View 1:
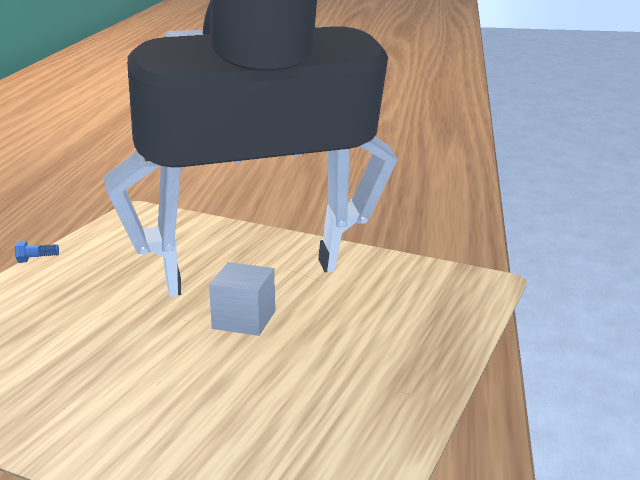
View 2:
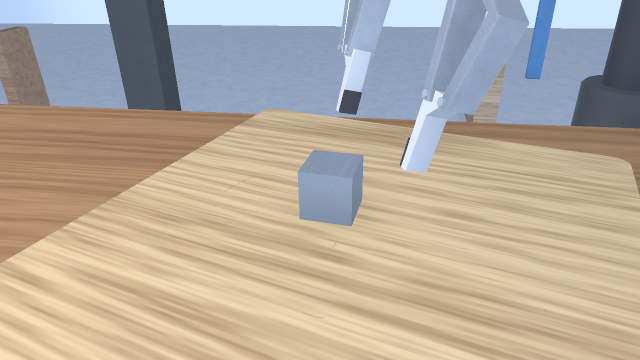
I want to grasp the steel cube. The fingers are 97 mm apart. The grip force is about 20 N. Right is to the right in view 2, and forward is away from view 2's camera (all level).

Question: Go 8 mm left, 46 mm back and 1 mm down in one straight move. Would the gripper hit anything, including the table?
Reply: No
